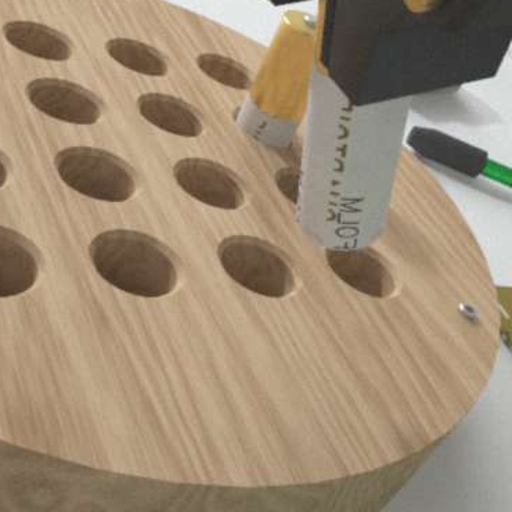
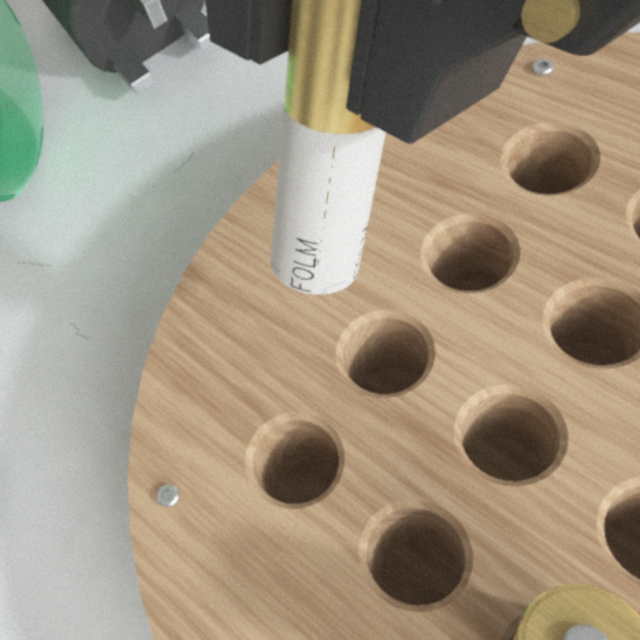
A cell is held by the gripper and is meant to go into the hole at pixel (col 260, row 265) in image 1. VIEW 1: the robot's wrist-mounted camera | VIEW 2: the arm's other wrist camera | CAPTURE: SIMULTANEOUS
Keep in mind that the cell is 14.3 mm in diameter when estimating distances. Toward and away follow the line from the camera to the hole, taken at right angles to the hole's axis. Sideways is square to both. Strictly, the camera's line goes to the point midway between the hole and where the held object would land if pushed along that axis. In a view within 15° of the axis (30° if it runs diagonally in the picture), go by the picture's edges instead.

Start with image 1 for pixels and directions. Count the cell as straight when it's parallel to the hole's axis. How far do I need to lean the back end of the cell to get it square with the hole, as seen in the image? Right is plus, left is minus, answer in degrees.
16°
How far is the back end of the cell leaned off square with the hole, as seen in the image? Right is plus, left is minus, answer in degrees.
-16°
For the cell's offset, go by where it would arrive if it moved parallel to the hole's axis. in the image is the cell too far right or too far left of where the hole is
too far right
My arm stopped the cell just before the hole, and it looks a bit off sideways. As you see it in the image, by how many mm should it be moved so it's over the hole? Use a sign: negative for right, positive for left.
+8.4 mm
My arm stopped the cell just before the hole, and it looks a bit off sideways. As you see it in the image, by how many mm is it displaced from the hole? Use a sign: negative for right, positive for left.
-8.4 mm
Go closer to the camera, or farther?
Farther.
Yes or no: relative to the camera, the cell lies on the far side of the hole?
No
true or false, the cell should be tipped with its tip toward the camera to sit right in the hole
true
